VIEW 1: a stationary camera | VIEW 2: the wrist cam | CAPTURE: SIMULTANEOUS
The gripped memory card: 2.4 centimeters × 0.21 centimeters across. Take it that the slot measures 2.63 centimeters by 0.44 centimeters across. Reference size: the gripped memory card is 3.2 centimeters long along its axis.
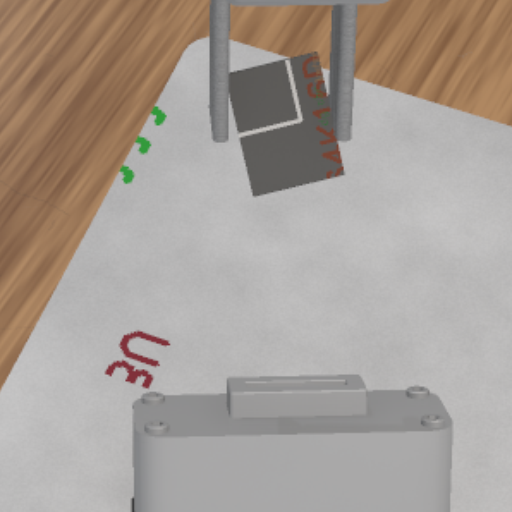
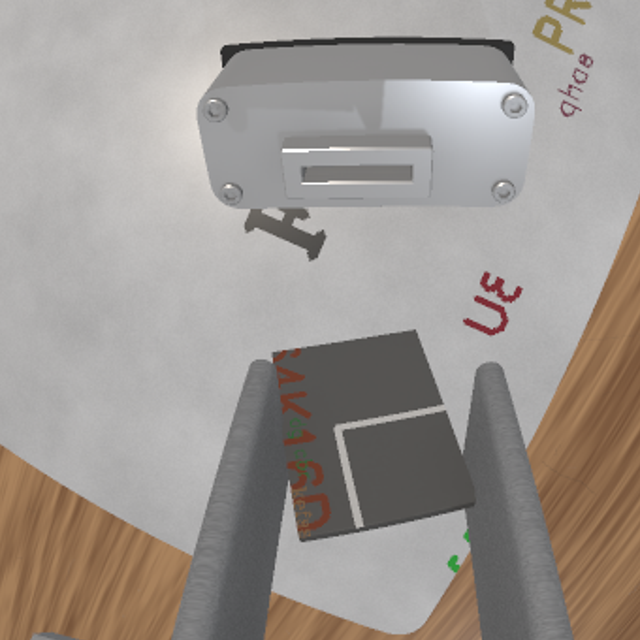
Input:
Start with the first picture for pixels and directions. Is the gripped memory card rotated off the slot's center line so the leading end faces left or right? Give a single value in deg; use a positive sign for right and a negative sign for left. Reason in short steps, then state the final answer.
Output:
Leading end at (298, 185)
30 mm back along its center line: (272, 70)
If it were straight, that would be at (300, 67)
The difference has a component of 27.3 px left
At about 3.99 px/mm, that's 27.3 / 3.99 = 6.8 mm
Its tail end leans asin(6.8 / 30) = 13° that way, so its leading end points right
=> 13
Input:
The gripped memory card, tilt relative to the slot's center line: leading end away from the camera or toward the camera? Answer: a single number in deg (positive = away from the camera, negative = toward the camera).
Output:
1
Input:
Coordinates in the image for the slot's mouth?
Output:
(296, 383)
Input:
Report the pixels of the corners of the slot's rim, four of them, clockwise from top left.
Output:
(245, 381), (344, 379), (347, 384), (247, 386)
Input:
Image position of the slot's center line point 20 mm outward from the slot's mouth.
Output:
(297, 309)
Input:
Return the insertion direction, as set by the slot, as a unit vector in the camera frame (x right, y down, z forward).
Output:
[0.00, 0.95, 0.30]
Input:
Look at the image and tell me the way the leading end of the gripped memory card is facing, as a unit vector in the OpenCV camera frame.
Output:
[0.23, 0.93, 0.30]
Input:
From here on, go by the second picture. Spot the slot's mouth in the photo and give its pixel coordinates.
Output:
(357, 174)
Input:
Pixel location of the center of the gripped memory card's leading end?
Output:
(344, 344)
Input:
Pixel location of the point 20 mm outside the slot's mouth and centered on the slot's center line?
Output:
(353, 223)
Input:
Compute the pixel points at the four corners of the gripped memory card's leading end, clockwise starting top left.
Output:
(271, 351), (415, 328), (414, 337), (273, 359)
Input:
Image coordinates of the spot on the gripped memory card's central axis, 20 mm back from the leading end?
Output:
(370, 447)
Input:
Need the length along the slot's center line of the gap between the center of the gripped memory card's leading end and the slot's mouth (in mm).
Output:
52.8
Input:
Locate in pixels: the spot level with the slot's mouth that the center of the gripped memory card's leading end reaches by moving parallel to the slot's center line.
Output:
(356, 177)
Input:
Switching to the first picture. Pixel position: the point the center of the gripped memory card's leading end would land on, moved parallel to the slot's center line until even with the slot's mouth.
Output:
(296, 382)
